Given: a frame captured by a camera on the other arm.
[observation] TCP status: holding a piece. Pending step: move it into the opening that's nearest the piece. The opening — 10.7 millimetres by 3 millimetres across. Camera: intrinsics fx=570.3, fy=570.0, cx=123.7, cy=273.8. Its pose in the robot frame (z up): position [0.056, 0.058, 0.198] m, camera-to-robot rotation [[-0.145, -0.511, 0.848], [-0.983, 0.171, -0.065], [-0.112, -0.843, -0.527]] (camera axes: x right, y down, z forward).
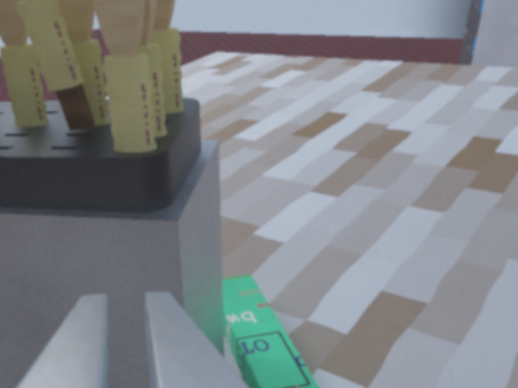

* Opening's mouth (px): (78, 134)
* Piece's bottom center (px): (80, 127)
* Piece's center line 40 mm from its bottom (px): (37, 4)
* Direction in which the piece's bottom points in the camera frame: [0.28, 0.78, 0.55]
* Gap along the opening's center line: 1.3 mm
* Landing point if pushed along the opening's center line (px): (81, 131)

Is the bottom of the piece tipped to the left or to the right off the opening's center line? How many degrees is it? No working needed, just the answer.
Right, 10°

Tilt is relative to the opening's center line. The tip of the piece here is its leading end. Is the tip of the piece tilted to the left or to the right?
The tip is tilted to the right.

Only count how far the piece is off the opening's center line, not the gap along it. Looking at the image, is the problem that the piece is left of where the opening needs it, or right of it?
It's right of it.

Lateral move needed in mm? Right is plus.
-1.0 mm

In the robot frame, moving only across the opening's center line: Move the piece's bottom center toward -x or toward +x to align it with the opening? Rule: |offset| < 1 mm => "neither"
-x

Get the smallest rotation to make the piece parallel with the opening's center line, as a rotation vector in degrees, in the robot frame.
[10, 2, 0]

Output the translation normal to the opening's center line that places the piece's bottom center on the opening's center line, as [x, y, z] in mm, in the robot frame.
[-2.7, 1.1, 0.0]

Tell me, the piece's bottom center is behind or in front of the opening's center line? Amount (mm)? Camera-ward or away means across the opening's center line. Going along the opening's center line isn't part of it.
Behind, 2.8 mm

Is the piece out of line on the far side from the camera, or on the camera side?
On the far side from the camera, 2.8 mm.

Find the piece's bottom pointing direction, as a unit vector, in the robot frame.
[0.03, -0.18, -0.98]
